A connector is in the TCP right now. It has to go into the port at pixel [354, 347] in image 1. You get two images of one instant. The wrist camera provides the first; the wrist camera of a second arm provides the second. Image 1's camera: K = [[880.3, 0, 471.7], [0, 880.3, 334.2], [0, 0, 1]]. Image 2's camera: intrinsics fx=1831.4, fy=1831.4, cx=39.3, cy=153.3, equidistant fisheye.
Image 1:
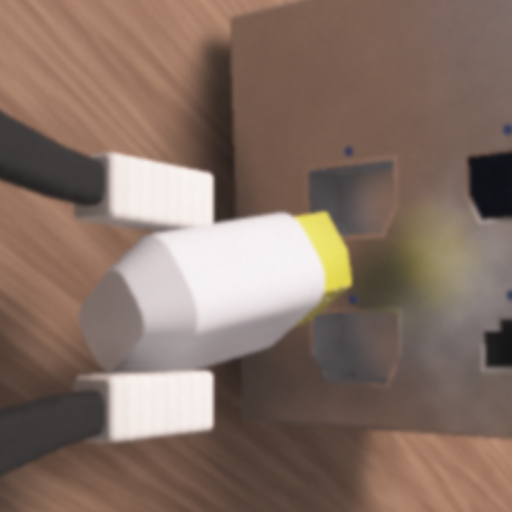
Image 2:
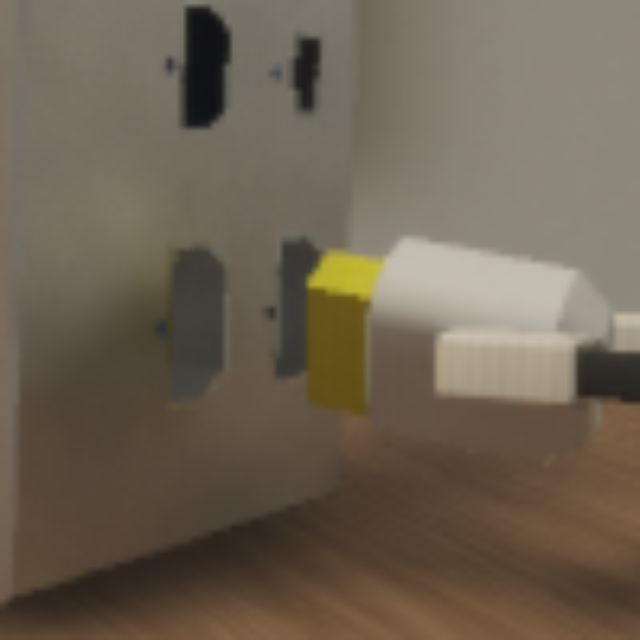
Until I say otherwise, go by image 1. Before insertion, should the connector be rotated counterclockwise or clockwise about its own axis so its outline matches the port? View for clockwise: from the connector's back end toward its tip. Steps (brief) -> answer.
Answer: Across its tip, its midline runs from x=297, y=241 to x=330, y=303
Matched to the port, that would run from x=308, y=236 to x=320, y=307
So it's rolled about 28° counterclockwise
Final answer: Clockwise
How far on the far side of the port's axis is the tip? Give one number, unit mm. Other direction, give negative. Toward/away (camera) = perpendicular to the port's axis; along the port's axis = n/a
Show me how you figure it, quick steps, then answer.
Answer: Image 1: tip at x=314, y=272, port at x=354, y=347
Image 2: tip at x=322, y=319, port at x=300, y=307
Let g be the gap along the axis, d the offset away from image 1's camera, and s the offset downward in image 1
s ≈ -15.1 mm
In image 1 it looks 6.4 mm out along the axis: 0.62 g + 0.78 d + 0.05 s = 6.4
In image 2 it looks 3.4 mm out along the axis: 0.88 g + 0.06 d + 0.48 s = 3.4
Solving: g = 12.1 mm, d = -0.5 mm
Final answer: -0.5
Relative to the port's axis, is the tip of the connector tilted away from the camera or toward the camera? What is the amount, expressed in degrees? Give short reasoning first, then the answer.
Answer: If it were straight, the connector would be seen about 41° from end-on
It's seen about 49° from end-on
Its back end leans 49 - 41 = 8° away from the camera, so its tip points toward the camera
Final answer: Toward, 8 deg
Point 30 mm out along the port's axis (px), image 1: x=247, y=357
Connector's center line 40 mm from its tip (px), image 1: x=125, y=318
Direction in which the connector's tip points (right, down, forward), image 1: [0.60, -0.23, 0.76]
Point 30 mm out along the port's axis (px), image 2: x=474, y=323
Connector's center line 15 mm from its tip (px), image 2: x=419, y=339
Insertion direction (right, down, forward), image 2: [-0.79, -0.04, 0.61]
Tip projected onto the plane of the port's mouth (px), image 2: x=251, y=312
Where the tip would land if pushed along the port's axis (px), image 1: x=353, y=273
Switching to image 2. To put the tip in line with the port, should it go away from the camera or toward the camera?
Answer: Away
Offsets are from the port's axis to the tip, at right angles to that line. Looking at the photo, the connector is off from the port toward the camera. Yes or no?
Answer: Yes
